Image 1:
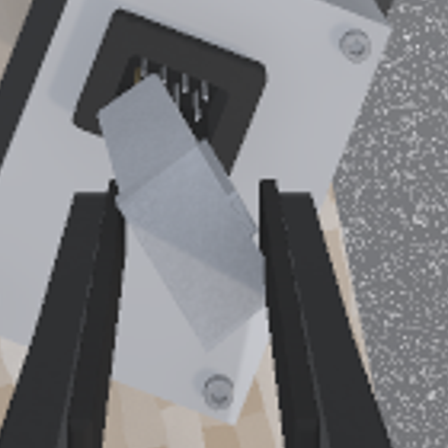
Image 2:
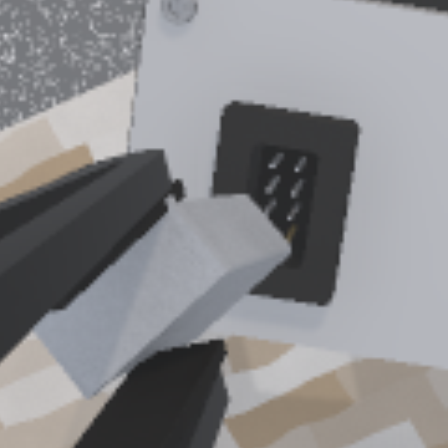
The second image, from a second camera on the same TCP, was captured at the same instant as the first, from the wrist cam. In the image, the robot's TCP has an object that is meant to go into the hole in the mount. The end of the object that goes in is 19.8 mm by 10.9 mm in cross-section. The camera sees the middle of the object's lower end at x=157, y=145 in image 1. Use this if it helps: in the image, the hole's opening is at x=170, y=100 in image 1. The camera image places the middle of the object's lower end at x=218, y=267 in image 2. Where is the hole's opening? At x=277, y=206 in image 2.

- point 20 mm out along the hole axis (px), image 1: x=168, y=160
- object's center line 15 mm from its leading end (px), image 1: x=177, y=192
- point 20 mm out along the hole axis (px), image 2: x=255, y=239
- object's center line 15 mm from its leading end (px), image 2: x=175, y=280
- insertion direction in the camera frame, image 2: [0.02, -0.14, 0.99]
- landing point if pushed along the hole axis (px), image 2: x=251, y=222
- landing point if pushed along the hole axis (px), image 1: x=160, y=74
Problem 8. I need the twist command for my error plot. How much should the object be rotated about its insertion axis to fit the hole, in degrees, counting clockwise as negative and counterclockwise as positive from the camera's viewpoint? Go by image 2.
38°
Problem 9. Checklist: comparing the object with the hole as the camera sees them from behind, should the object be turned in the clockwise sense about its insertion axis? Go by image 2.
No
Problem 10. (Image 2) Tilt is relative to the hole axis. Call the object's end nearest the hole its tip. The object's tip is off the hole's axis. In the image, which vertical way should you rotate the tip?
Up
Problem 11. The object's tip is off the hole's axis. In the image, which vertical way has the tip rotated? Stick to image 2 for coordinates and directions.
Down
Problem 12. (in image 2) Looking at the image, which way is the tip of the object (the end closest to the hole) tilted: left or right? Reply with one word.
right
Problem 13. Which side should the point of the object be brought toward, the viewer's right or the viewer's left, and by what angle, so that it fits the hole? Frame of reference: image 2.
The viewer's left, 8°
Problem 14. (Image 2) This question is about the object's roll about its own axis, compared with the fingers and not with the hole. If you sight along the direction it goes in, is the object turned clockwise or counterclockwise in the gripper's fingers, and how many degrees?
Counterclockwise, 31 degrees
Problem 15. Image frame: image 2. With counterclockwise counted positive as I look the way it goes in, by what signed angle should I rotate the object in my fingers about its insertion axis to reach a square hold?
-31°
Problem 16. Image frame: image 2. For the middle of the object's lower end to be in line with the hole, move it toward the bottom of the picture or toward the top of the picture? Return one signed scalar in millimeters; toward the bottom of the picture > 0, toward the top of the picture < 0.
-2.7
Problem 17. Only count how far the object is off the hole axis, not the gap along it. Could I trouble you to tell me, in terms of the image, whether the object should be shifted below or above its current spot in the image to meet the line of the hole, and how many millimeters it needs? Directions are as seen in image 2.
Above, 2.7 mm
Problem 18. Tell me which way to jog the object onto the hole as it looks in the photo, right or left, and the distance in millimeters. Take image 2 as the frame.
Right, 4.4 millimeters
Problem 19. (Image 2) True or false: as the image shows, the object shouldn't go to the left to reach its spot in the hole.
True
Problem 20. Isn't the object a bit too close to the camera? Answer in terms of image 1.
Yes
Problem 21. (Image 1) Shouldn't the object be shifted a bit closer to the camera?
No
